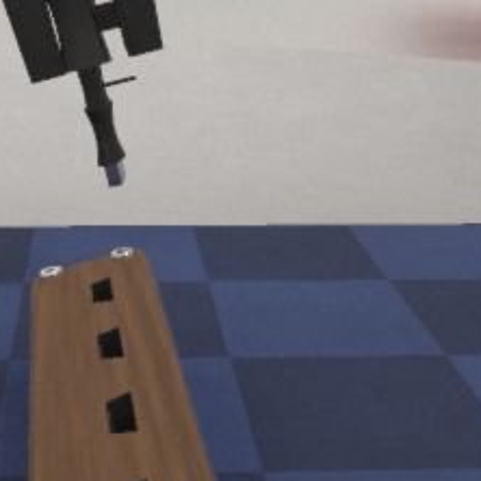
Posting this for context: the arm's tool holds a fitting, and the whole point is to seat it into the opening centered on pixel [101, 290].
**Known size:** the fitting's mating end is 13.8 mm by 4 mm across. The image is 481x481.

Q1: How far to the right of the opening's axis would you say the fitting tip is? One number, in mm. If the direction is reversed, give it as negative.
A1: +11.1
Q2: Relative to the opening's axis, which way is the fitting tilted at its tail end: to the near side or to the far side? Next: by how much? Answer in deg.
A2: far side, 7 degrees
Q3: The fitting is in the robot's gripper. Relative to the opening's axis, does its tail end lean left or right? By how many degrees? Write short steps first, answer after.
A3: Tip at (117, 182)
30 mm back along its center line: (91, 77)
If it were straight, that would be at (89, 79)
The difference has a component of 2.0 px right
At about 3.66 px/mm, that's 2.0 / 3.66 = 0.5 mm
Its tail end leans asin(0.5 / 30) = 1° that way, so its tip points left
Answer: right, 1 degree
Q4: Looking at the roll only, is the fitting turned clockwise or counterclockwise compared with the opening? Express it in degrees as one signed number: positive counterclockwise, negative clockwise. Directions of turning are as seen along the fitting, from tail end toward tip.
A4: -7
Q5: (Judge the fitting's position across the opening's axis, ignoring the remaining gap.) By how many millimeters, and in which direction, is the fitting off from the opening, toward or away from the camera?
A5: 67.9 mm away from the camera
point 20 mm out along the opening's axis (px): (77, 207)
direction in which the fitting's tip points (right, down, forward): [0.24, 0.94, 0.25]
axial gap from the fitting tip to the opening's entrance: 4.1 mm
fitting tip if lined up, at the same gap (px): (96, 274)
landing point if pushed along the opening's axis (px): (121, 196)
